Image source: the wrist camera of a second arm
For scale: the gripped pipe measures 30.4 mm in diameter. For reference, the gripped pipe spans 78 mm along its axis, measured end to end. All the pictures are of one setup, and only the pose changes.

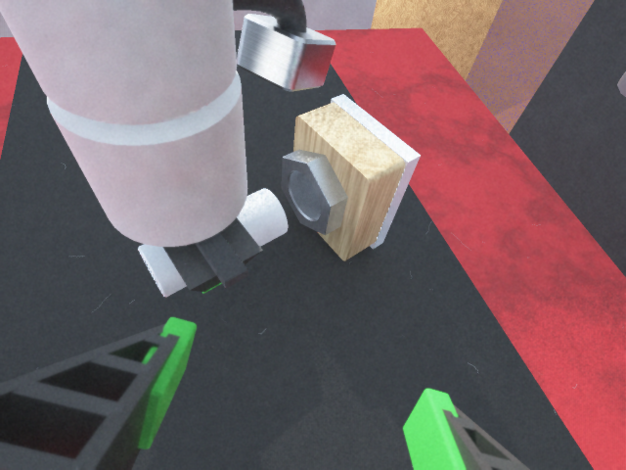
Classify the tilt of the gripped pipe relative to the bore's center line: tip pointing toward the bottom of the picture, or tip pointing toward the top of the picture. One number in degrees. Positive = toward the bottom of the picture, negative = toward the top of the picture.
0
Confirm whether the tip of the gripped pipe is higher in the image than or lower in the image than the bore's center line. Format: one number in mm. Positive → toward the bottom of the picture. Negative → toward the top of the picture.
0.0
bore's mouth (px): (303, 196)

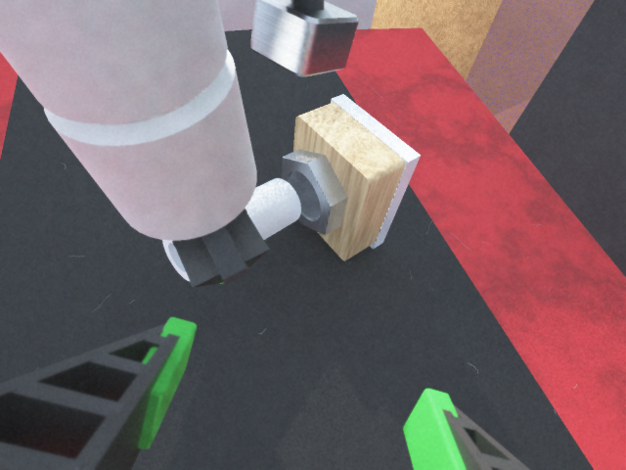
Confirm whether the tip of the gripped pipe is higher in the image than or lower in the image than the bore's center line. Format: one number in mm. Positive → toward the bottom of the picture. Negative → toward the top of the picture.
-3.1
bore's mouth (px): (303, 196)
